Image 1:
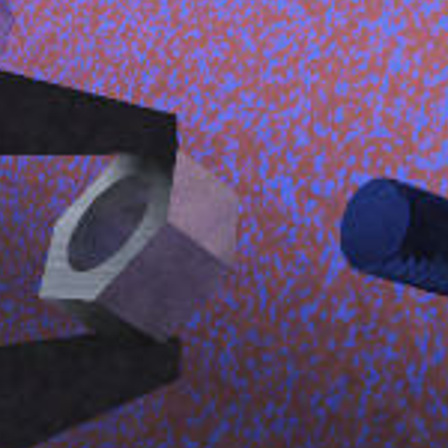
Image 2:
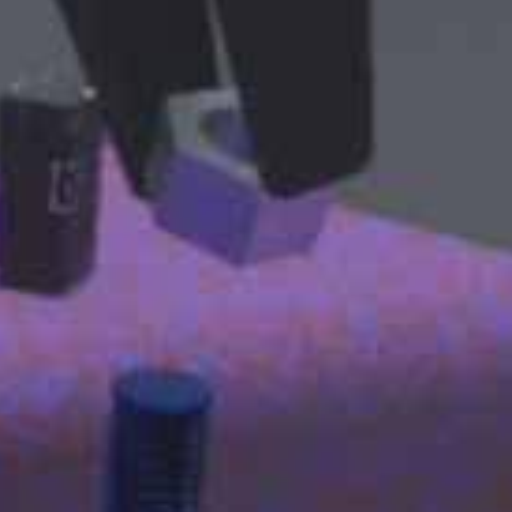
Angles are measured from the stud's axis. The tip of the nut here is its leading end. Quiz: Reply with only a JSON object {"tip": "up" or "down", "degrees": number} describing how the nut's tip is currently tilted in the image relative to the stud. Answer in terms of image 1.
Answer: {"tip": "down", "degrees": 18.0}

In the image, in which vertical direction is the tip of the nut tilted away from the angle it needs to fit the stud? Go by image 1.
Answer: Down

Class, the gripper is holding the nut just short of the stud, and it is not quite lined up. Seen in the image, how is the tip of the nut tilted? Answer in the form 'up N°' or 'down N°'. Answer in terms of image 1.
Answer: down 18.0°

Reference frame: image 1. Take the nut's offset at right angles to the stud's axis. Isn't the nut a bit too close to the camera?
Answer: No

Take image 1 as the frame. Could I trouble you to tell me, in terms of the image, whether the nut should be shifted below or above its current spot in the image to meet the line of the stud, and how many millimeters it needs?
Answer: Above, 11 mm

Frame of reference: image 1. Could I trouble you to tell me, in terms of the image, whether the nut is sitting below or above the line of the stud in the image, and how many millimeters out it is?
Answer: Below, 11 mm
